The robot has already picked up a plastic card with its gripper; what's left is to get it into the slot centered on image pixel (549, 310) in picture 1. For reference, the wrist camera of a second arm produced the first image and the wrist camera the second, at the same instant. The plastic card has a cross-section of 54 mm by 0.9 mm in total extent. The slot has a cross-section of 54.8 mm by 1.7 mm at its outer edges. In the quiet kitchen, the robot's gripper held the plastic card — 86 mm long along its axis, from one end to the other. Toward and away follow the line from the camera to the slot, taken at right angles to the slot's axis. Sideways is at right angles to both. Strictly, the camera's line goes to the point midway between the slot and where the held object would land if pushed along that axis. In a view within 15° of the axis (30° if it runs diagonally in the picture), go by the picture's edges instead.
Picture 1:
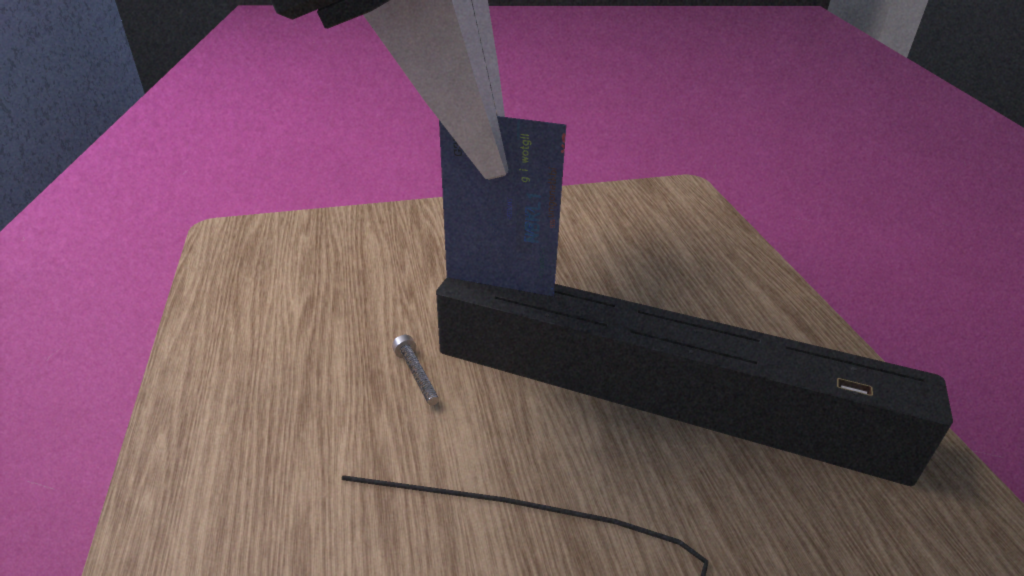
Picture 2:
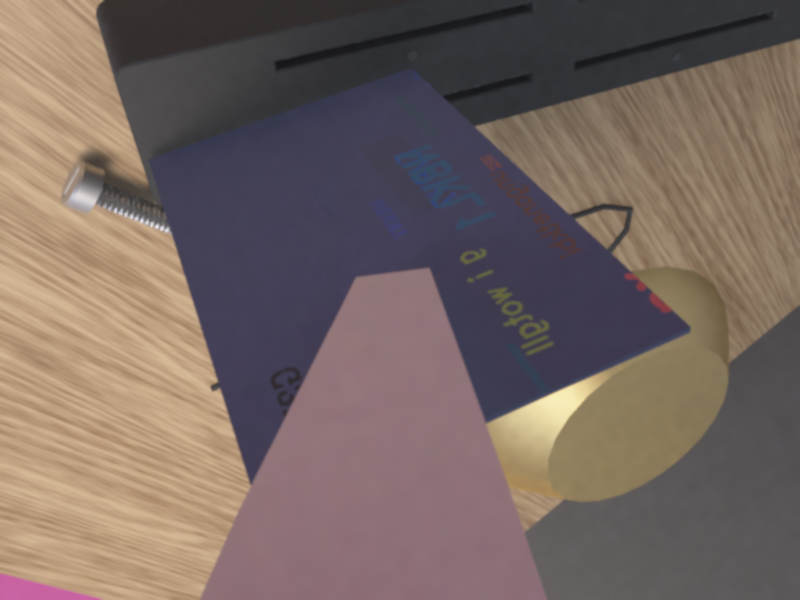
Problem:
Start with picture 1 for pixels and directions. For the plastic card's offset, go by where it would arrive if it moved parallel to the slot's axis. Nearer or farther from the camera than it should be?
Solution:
farther
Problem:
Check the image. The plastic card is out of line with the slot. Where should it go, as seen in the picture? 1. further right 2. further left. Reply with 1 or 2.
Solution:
1
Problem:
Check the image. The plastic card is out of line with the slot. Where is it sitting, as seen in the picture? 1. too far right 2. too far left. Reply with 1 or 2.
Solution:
2
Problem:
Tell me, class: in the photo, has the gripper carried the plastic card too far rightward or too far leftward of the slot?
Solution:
It has carried it too far leftward.
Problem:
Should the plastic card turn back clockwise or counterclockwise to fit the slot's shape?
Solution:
clockwise
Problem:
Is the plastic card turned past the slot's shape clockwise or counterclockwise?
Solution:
counterclockwise
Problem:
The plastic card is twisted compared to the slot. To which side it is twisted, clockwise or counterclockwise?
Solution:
Counterclockwise
